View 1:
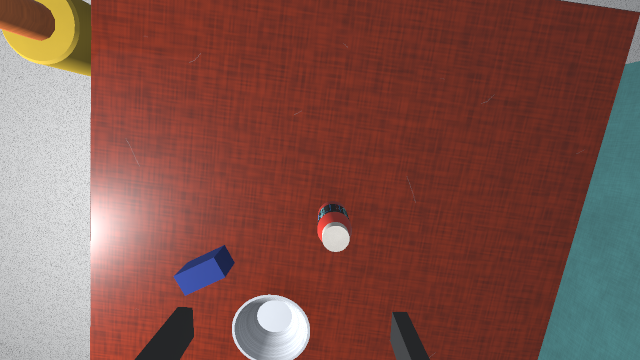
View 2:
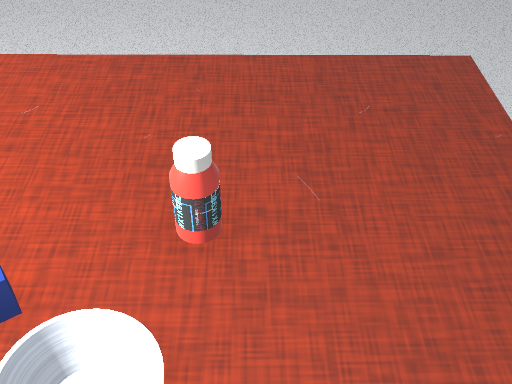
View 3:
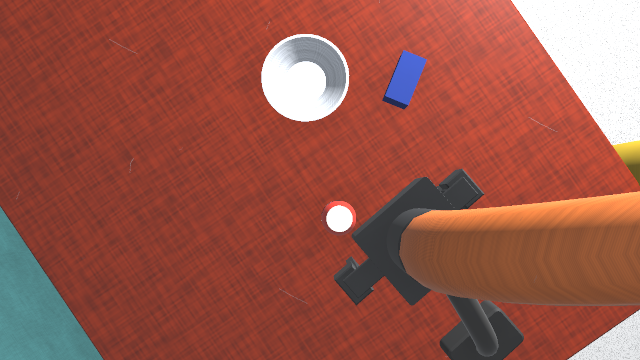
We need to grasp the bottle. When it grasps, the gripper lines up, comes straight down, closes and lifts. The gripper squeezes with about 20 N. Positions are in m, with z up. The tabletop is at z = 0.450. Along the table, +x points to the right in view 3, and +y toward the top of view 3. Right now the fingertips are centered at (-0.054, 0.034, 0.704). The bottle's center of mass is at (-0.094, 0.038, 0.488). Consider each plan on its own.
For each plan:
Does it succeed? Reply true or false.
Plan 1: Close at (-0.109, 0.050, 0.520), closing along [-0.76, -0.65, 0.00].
false
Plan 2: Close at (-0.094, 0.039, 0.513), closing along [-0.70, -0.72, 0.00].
true
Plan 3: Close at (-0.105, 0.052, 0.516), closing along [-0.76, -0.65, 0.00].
false
